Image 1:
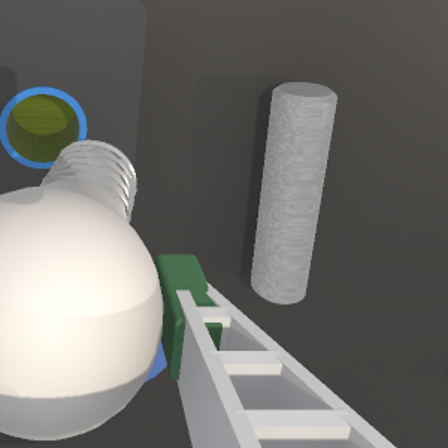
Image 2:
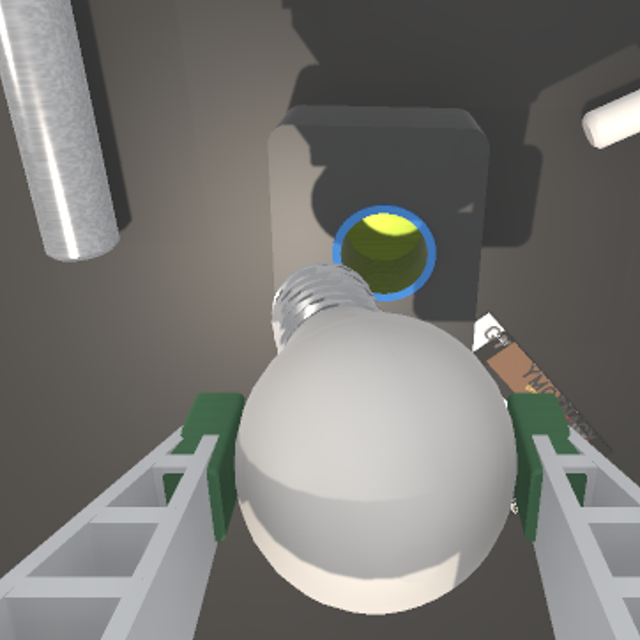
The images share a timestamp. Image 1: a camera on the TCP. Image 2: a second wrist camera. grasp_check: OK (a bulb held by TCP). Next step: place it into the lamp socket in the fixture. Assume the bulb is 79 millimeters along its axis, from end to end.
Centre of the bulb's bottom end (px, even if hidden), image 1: (94, 177)
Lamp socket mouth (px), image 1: (42, 129)
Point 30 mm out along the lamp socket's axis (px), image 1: (41, 166)
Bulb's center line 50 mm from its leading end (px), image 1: (51, 286)
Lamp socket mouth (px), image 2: (384, 254)
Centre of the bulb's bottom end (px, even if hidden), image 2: (321, 307)
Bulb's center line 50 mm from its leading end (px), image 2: (368, 432)
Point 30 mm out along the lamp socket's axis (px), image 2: (384, 300)
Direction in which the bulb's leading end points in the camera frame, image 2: [-0.26, -0.33, 0.91]
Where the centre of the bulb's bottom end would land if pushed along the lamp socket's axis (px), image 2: (332, 251)
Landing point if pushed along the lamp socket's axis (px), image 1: (86, 131)
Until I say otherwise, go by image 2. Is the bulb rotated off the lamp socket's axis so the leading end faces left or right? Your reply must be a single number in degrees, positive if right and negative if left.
-15
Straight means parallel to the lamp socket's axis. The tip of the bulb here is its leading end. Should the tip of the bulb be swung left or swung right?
It should be swung right.
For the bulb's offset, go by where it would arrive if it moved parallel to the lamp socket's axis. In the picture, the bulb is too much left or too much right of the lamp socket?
Too much left
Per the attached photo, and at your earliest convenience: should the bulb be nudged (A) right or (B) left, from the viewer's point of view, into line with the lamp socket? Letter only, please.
A
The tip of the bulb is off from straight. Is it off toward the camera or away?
away
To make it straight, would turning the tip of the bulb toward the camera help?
Yes
